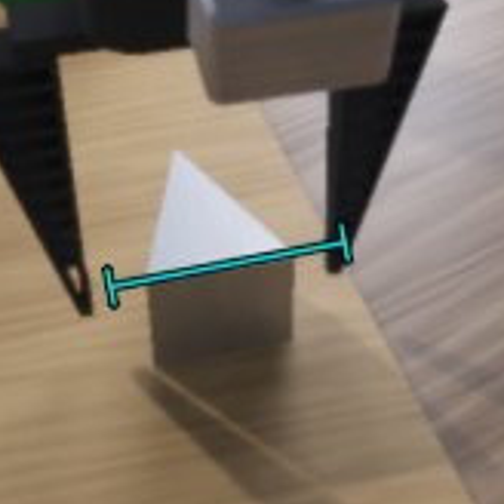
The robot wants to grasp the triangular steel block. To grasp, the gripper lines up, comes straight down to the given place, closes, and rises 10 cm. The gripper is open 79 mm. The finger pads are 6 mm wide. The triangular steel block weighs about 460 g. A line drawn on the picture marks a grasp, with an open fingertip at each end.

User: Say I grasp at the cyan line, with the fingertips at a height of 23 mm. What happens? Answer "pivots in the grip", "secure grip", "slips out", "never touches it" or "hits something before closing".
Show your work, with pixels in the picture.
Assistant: Open fingertips: [110, 286] and [344, 242]
Way in: clear.
The fingers overlap it by 13 mm from their tips.
Width at the pads: 37 mm
Once gripped, the pads press on it about 20° from head-on.
Weight: about 460 g
Center of mass: [206, 268], 6 mm horizontally from the middle of where it's gripped
The pads can hold that.
Answer: secure grip
